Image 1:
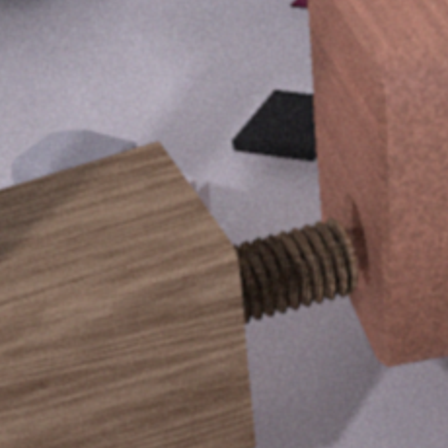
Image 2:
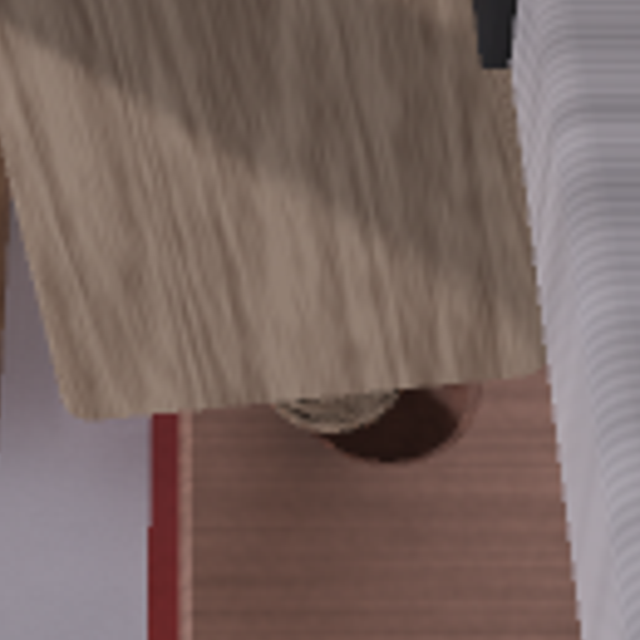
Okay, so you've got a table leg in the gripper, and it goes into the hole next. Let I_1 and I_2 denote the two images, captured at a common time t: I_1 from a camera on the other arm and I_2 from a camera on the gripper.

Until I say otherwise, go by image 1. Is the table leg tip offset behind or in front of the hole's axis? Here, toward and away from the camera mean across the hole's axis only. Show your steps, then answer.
Image 1: tip at [343, 255], hole at [356, 244]
Image 2: tip at [335, 371], hole at [384, 381]
Let g be the gap along the axis, d the offset away from image 1's camera, and s the offset downward in image 1
s ≈ 1.1 mm
In image 1 it looks 1.7 mm out along the axis: 0.98 g + 0.19 d = 1.7
In image 2 it looks -3.3 mm across the axis (right is positive): 0.76 d - 0.66 s = -3.3
Solving: g = 2.4 mm, d = -3.4 mm
So: In front
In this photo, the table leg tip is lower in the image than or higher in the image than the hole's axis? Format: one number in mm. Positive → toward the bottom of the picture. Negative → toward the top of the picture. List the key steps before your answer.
Tip at [343, 255], hole at [356, 244]
Gap along the axis ≈ 2.4 mm
Pushed straight in, it lands at [362, 252]
Its miss has a component of 8.7 px toward the bottom of the picture
Scale that way ≈ 8.07 px/mm
Offset = 8.7 / 8.07 = 1.1 mm
So: 1.1
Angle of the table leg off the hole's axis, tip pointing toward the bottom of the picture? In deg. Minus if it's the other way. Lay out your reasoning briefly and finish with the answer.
Tip at [343, 255]
30 mm back along its center line: [110, 319]
If it were straight, that would be at [102, 299]
The difference has a component of 20.9 px toward the bottom of the picture
At about 8.42 px/mm, that's 20.9 / 8.42 = 2.5 mm
Its rear end leans asin(2.5 / 30) = 5° that way, so its tip points toward the top of the picture
So: -5
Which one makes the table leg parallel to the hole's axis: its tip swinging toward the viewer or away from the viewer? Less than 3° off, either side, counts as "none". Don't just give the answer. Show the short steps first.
If it were straight, the table leg would be seen about 79° from end-on
It's seen about 71° from end-on
Its rear end leans 79 - 71 = 8° toward the viewer, so its tip points away from the viewer
So: Toward
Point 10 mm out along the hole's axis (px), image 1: [278, 258]
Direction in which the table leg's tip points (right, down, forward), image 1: [0.93, -0.27, 0.25]
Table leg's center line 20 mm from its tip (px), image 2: [293, 178]
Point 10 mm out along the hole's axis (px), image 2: [392, 286]
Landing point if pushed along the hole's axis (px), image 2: [334, 393]
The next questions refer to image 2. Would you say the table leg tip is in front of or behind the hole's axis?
In front
